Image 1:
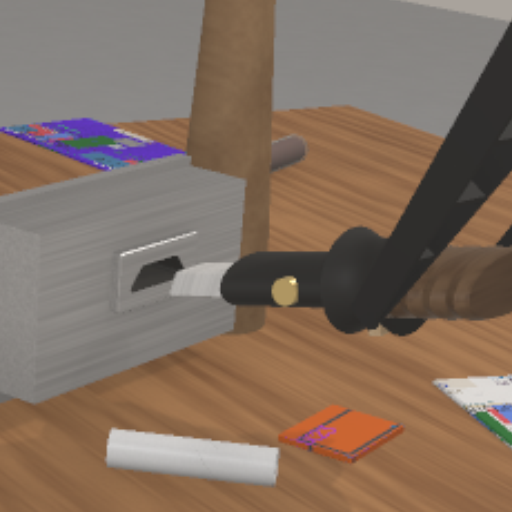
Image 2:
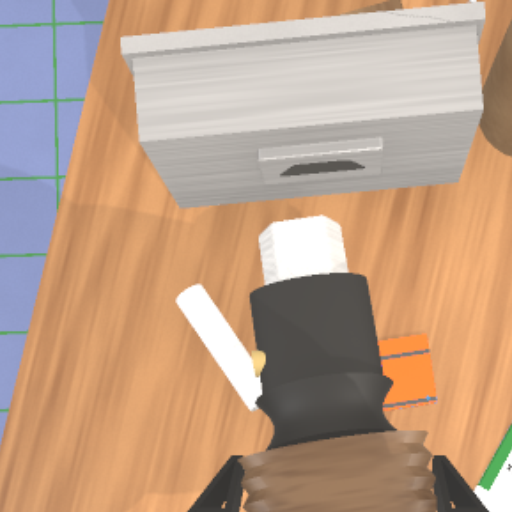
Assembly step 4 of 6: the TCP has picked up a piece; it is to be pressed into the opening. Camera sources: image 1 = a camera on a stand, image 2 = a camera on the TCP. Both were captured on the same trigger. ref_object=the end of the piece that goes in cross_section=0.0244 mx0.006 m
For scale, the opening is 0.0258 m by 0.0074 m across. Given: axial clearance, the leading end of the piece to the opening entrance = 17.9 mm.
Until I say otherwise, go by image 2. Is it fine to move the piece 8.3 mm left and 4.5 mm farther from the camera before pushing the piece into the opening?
No. That move goes the wrong way. Swing the piece's back end 4 degrees left and 12 degrees farther from the camera, pivoting on its leading end. Shift the piece 8.3 mm right and 4.5 mm farther from the camera. Then slide it straight in.
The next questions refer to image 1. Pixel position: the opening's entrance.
(159, 272)
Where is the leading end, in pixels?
(191, 277)
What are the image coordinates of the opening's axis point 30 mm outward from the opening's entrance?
(242, 297)
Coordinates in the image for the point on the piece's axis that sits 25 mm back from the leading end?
(267, 278)
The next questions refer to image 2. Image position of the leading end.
(298, 224)
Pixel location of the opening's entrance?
(322, 167)
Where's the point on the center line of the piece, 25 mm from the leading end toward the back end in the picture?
(310, 302)
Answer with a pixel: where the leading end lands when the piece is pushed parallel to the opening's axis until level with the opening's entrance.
(293, 163)
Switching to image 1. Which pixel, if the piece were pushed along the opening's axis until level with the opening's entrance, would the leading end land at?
(142, 262)
